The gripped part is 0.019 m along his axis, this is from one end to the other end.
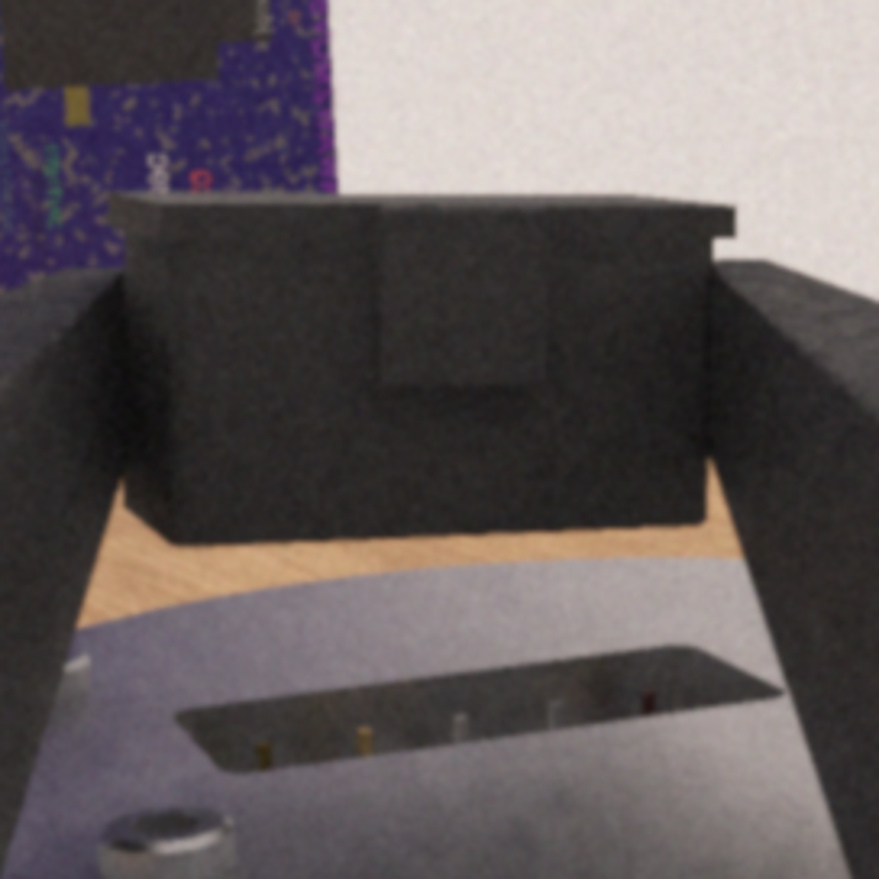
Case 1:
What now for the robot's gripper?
Tilt the gripped part's upper end 4 deg left, pivoting on its lower end. Move the gripped part 3.2 mm right and 6.2 mm towards the camera. Then slide it straight in.
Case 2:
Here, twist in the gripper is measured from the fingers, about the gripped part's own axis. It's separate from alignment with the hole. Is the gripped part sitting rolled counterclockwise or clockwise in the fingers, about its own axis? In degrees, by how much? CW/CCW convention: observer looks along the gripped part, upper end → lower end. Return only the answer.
18 deg counterclockwise
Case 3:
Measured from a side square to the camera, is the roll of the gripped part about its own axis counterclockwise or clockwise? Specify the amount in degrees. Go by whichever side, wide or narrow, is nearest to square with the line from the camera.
18 deg counterclockwise
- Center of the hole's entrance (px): (476, 703)
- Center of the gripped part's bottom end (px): (413, 517)
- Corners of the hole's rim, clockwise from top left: (165, 711), (687, 642), (796, 696), (226, 777)
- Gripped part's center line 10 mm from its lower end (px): (416, 351)
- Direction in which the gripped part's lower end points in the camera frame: [-0.02, 1.00, 0.07]
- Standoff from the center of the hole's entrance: 10.0 mm
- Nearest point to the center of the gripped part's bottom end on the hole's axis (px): (468, 534)
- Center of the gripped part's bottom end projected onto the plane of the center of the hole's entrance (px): (422, 679)
